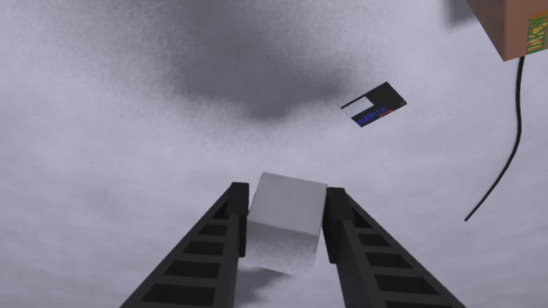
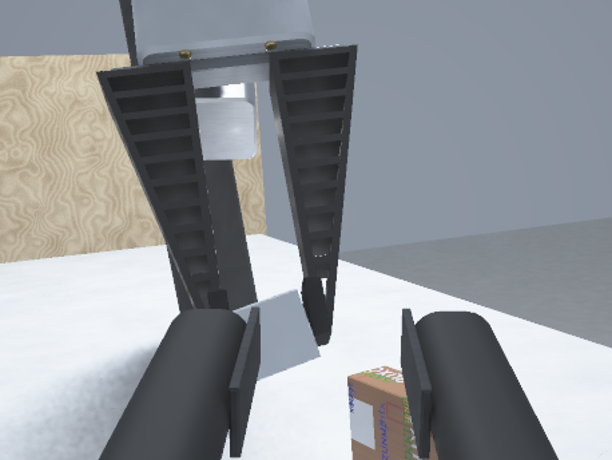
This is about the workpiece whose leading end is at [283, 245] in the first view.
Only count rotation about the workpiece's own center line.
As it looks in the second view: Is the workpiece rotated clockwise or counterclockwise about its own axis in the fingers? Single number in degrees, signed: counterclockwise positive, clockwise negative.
12
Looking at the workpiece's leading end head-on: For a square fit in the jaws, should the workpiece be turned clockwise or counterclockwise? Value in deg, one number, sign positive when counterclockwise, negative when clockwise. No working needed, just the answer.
-12
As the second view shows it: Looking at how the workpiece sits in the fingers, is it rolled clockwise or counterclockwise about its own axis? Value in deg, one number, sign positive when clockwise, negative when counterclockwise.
-12
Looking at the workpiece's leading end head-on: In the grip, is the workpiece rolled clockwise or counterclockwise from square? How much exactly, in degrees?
12° counterclockwise
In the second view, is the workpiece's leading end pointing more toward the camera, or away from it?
Toward
